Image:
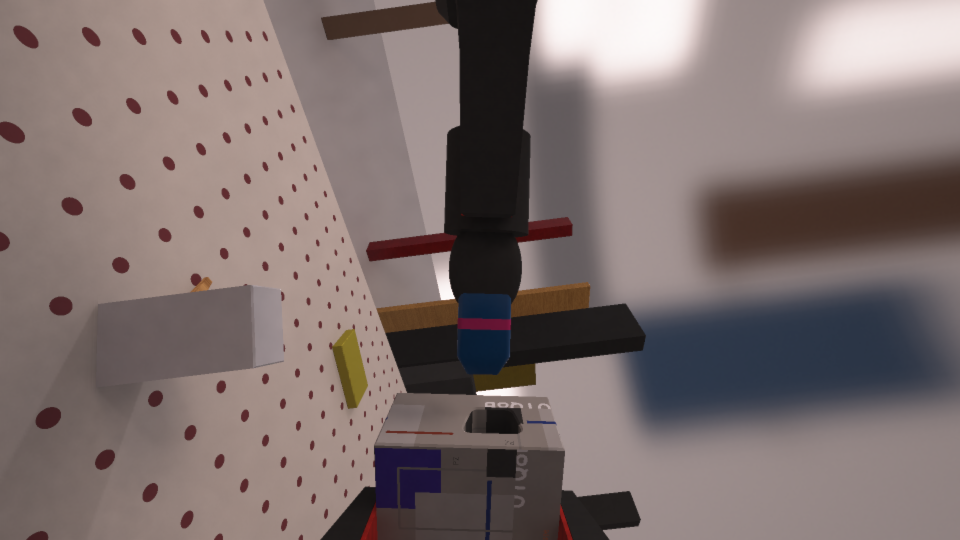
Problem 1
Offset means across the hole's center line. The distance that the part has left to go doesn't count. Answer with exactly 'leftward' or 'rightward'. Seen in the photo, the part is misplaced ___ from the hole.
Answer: leftward
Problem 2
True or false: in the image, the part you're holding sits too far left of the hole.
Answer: True
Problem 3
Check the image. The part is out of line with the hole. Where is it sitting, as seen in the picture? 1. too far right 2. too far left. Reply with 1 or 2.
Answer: 2
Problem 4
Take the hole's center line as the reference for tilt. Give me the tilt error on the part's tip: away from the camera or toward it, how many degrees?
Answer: Toward the camera, 13.2°
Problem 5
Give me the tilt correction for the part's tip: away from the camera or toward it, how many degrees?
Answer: Away from the camera, 13.2°
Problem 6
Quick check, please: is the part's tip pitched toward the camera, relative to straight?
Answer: Yes
